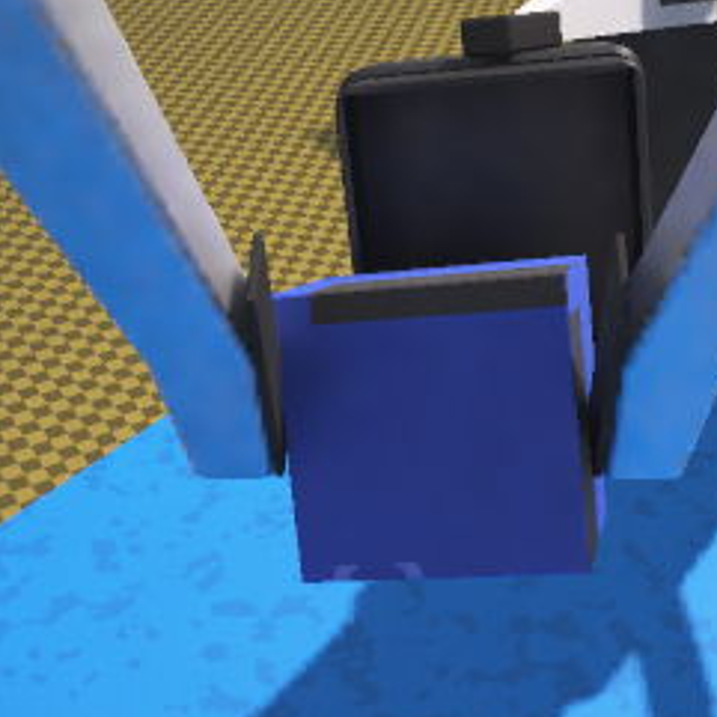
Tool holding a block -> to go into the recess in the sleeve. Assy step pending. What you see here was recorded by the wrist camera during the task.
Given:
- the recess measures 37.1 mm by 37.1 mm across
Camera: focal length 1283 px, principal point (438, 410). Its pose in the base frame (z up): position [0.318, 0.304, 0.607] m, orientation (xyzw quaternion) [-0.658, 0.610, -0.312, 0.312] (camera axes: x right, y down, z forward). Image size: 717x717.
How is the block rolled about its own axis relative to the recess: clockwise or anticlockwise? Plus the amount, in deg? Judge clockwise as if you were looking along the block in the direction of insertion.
Anticlockwise, 1°
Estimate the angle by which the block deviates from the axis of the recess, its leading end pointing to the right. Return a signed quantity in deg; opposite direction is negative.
9
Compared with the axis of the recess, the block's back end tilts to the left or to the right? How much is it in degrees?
Left, 9°
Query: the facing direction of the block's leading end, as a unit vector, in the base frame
[0.89, -0.16, -0.43]
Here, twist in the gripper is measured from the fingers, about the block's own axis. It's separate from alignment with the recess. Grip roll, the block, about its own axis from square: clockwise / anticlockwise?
Anticlockwise
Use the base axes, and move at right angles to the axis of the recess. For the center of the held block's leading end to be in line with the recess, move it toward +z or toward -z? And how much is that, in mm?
+z, 20.2 mm
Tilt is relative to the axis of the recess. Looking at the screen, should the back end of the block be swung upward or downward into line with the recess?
downward
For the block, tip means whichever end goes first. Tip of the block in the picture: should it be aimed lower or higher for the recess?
higher
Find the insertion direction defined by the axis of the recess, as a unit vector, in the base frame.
[0.94, 0.00, -0.35]
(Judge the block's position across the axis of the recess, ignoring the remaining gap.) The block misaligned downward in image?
Yes
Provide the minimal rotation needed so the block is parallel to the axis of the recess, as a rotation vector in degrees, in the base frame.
[3, -5, 8]
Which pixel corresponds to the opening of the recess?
(498, 228)
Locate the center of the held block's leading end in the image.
(467, 395)
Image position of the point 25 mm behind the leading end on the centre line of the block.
(428, 434)
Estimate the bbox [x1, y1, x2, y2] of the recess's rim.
[342, 68, 648, 375]
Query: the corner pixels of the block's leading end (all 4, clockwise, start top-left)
(329, 276), (586, 254), (606, 514), (357, 524)
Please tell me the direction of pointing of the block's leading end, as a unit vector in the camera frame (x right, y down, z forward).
[0.20, -0.19, 0.96]
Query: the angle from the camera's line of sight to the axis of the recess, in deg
9°
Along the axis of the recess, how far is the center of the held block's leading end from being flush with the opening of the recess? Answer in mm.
Can't tell exactly from nearly end-on: roughly 0 to 14 mm. A look from the side would help.
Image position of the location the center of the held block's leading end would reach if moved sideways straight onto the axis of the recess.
(498, 233)
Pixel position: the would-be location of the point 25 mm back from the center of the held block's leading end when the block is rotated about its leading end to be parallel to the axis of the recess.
(461, 456)
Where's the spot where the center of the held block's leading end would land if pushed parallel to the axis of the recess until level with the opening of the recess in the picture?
(468, 385)
